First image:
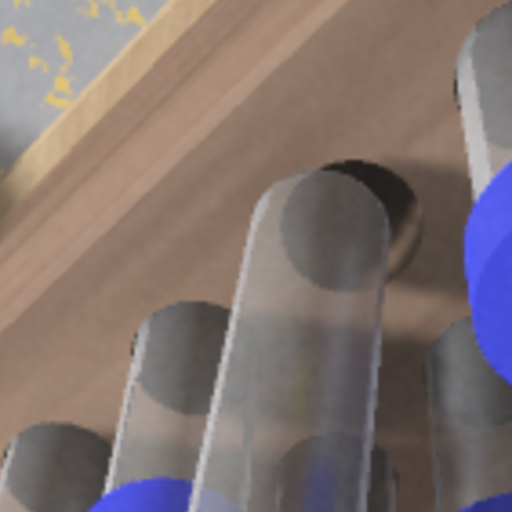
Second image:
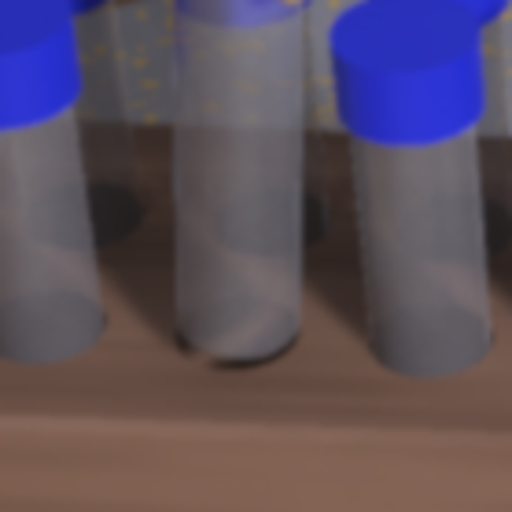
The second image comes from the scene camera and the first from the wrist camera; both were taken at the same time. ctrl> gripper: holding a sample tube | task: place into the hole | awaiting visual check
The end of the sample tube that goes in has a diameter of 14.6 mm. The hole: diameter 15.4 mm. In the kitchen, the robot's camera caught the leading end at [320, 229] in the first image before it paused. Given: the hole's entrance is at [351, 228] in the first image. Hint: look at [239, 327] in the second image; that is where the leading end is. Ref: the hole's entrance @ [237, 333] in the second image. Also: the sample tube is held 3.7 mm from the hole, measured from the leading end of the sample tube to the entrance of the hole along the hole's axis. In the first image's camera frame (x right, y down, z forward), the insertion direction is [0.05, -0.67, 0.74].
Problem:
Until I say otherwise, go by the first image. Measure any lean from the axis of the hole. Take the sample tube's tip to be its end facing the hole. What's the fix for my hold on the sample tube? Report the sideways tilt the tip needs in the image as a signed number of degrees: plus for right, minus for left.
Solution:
-4°
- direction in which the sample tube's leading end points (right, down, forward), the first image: [0.12, -0.71, 0.69]
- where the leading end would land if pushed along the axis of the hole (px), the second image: [242, 350]
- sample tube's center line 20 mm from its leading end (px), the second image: [238, 196]
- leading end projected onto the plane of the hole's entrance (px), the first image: [321, 213]
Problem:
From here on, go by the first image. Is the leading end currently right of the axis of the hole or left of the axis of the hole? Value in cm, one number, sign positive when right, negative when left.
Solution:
-0.3
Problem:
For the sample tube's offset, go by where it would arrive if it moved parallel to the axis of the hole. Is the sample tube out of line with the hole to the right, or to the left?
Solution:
left
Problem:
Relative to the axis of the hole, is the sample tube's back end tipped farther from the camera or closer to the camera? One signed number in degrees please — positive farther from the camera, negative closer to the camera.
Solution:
4
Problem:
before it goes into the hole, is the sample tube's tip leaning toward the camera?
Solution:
yes
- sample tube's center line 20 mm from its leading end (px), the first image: [304, 337]
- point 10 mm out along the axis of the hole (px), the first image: [351, 273]
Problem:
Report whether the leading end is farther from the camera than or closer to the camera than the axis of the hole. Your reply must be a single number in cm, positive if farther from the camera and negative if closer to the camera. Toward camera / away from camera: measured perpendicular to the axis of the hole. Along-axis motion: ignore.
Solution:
-0.2
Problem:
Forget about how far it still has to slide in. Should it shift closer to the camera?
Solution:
No
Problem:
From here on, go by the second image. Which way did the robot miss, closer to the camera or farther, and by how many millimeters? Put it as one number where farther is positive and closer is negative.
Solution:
-4 mm
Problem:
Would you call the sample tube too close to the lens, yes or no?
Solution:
Yes
